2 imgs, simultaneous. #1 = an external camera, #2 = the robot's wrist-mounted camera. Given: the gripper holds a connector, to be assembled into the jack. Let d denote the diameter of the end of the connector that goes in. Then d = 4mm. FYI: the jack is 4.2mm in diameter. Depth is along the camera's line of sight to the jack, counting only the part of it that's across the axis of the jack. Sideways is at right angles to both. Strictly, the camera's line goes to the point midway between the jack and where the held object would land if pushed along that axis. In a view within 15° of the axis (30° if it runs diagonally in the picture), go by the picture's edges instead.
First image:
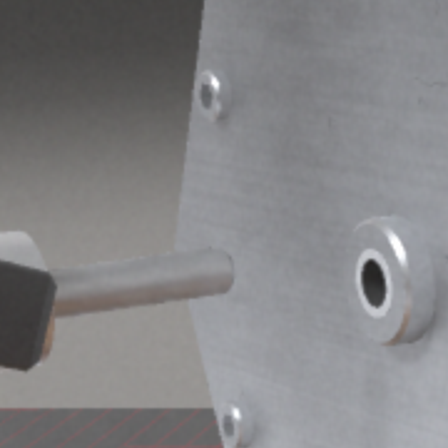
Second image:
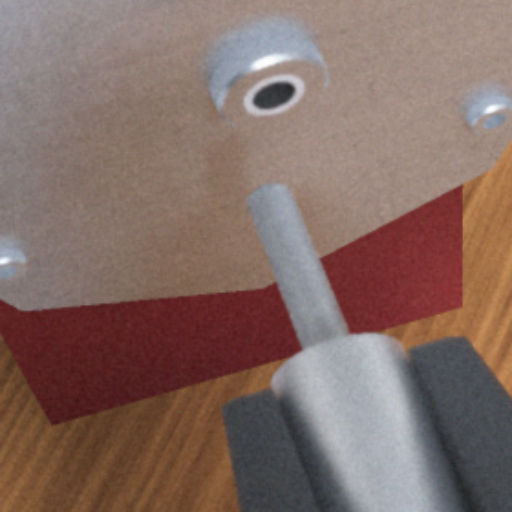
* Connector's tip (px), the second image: [266, 192]
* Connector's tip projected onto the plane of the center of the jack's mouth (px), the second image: [227, 96]
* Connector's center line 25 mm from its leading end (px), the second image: [368, 447]
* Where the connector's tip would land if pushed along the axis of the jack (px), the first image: [347, 251]
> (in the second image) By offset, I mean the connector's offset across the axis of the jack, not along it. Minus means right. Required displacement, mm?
-4 mm
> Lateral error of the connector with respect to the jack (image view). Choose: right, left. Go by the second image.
Left
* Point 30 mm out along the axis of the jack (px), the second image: [395, 370]
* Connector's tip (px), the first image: [227, 269]
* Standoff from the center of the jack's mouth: 12 mm
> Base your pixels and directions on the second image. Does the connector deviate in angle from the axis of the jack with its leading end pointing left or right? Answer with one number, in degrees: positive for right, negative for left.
1
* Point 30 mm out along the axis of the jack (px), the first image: [46, 334]
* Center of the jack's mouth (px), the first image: [374, 283]
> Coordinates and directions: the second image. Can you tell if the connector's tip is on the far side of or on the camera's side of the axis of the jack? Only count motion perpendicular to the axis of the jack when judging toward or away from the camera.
Camera's side
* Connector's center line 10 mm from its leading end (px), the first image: [117, 285]
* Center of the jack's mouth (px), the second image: [274, 95]
